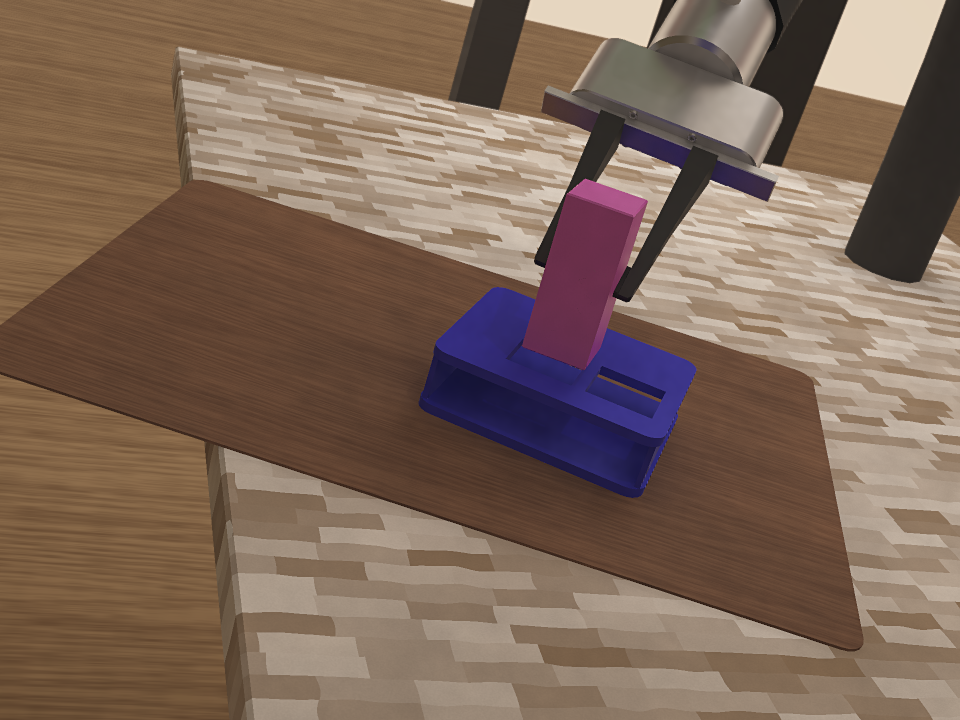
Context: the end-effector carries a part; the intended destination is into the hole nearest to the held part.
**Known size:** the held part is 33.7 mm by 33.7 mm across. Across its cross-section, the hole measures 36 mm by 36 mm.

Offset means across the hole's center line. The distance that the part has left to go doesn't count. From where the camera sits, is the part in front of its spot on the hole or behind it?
in front
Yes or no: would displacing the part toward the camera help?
No
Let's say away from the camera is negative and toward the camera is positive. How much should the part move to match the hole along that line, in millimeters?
-3.0 mm
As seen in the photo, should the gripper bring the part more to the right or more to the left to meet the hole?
It should bring it more to the left.
